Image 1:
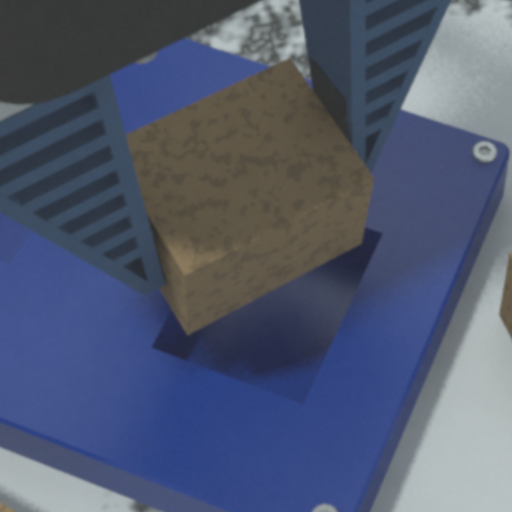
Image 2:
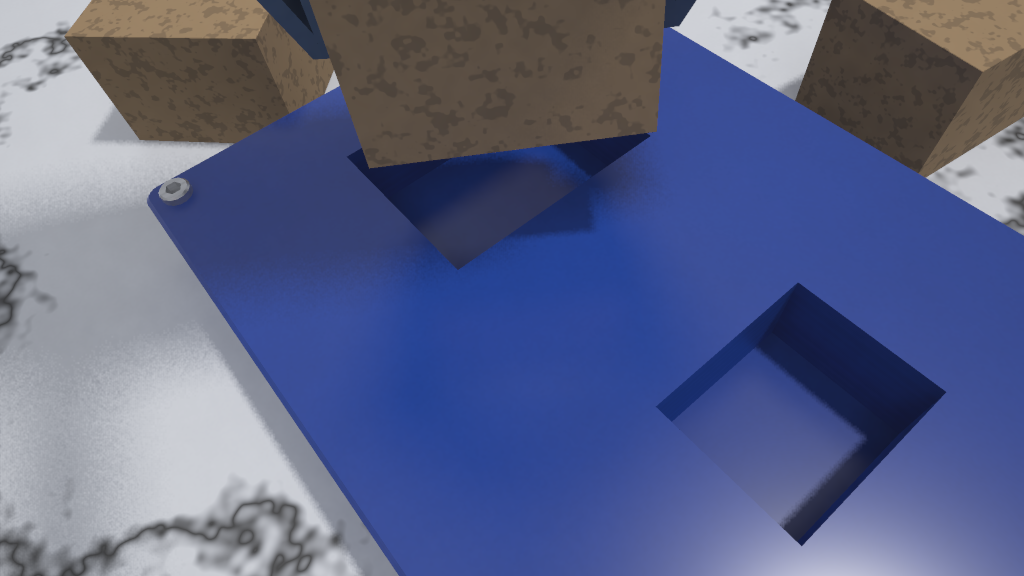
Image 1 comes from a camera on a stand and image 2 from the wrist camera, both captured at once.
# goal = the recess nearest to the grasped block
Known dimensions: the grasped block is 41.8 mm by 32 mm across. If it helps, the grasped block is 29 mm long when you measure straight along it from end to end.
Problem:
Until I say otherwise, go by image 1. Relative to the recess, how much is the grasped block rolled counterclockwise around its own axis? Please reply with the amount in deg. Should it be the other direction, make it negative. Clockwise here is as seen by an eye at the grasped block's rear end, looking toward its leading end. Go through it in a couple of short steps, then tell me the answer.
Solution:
Across its leading end, its midline runs from (149, 273) to (322, 185)
Matched to the recess, that would run from (195, 311) to (277, 150)
So it's rolled about 36° clockwise
Answer: -36

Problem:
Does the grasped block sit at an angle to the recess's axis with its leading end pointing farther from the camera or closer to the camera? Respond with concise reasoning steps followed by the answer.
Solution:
If it were straight, the grasped block would be seen about 31° from end-on
It's seen about 26° from end-on
Its rear end leans 31 - 26 = 5° closer to the camera, so its leading end points farther from the camera
Answer: farther

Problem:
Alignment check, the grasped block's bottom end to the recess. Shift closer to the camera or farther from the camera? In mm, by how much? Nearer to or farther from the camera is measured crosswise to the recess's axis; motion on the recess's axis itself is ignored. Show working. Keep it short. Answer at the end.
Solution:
Image 1: leading end at (237, 228), recess at (269, 289)
Image 2: leading end at (505, 87), recess at (497, 146)
Let g be the gap along the axis, d the offset away from image 1's camera, and s the offset to the right in image 1
s ≈ -5.2 mm
In image 1 it looks 13.5 mm out along the axis: 0.48 g + 0.88 d + 0.01 s = 13.5
In image 2 it looks 9.0 mm out along the axis: 0.72 g - 0.63 d + 0.3 s = 9.0
Solving: g = 19.0 mm, d = 5.0 mm
Answer: closer, 5.0 mm

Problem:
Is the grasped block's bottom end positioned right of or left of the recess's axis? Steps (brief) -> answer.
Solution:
Leading end at (237, 228), recess at (269, 289)
Gap along the axis ≈ 19.1 mm
Pushed straight in, it lands at (244, 272)
Its miss has a component of 23.5 px left
Scale that way ≈ 4.53 px/mm
Offset = 23.5 / 4.53 = 5.2 mm
Answer: left

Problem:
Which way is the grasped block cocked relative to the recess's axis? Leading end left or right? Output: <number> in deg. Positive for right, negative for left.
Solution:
-4

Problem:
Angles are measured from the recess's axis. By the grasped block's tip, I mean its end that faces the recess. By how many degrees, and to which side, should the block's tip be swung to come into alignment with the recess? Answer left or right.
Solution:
4 degrees, right
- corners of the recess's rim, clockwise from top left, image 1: (239, 183), (383, 233), (303, 404), (151, 347)
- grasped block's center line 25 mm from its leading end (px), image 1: (239, 172)
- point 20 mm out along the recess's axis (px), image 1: (264, 243)
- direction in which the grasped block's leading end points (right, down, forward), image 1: [-0.11, 0.45, 0.89]
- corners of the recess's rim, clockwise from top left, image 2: (346, 156), (528, 49), (650, 135), (457, 270)
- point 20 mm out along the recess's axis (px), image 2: (486, 58)
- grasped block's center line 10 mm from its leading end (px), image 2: (497, 29)
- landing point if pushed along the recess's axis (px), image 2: (513, 170)
